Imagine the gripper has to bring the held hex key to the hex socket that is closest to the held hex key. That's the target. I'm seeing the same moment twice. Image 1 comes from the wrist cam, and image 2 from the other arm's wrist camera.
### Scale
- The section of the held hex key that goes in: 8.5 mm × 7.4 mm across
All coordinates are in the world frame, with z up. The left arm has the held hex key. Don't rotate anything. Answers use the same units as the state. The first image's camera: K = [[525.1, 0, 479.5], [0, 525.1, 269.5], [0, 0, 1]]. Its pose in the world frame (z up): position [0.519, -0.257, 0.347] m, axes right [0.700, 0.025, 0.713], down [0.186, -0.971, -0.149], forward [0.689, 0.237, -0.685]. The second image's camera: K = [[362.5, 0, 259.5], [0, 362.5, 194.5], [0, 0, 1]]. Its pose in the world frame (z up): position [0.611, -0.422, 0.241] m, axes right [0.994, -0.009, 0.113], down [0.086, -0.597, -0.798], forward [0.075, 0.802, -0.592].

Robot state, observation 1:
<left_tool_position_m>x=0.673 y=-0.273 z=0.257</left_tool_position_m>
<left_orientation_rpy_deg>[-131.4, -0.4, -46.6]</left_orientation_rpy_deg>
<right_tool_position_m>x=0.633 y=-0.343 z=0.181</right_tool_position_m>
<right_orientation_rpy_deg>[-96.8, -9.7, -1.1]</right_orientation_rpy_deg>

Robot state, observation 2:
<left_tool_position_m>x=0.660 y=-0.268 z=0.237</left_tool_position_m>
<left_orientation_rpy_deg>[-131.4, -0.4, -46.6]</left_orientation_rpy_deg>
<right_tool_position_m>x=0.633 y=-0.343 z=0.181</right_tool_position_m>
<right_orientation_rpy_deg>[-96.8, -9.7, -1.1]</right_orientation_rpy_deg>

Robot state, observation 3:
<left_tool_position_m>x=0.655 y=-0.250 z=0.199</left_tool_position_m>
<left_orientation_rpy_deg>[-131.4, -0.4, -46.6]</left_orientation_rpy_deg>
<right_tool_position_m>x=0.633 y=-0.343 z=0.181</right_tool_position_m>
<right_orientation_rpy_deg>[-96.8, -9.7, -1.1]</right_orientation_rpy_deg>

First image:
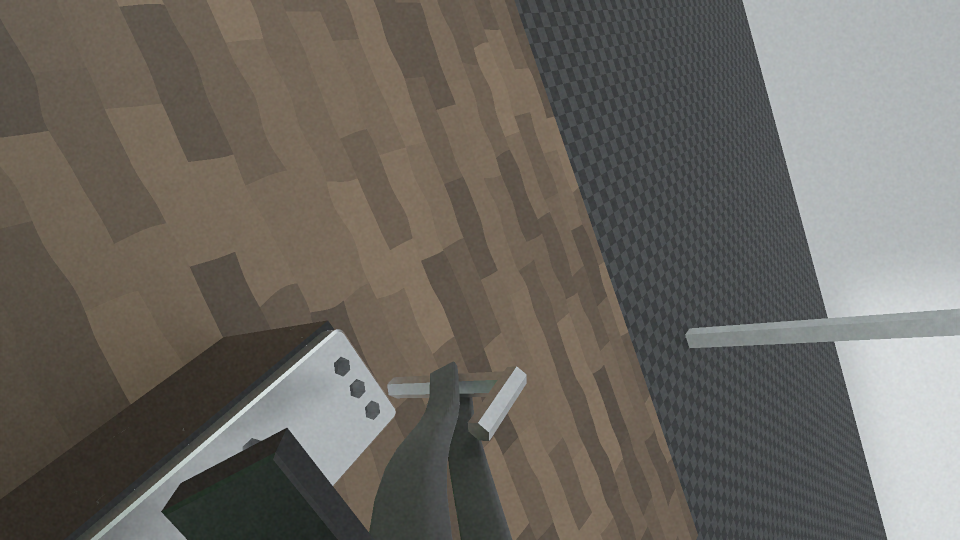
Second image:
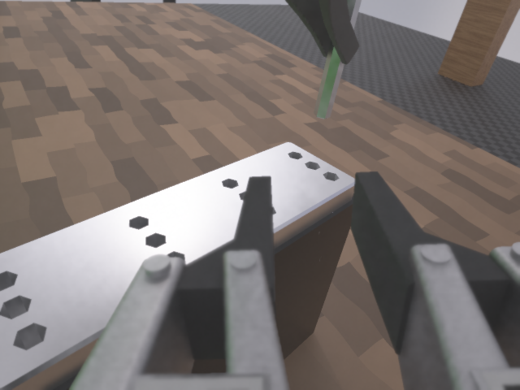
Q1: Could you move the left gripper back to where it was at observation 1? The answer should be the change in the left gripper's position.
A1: x=0.018 y=-0.023 z=0.058
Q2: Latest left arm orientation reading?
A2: [-131.4, -0.4, -46.6]
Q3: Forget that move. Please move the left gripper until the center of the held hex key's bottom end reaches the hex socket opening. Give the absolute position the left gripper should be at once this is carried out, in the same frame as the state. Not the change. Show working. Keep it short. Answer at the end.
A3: Now at x=0.655 y=-0.250 z=0.199
Move by x=0.001 y=-0.001 z=-0.029
x: 0.655 + 0.001 = 0.656
y: -0.250 - 0.001 = -0.251
z: 0.199 - 0.029 = 0.170
So: x=0.656 y=-0.251 z=0.170
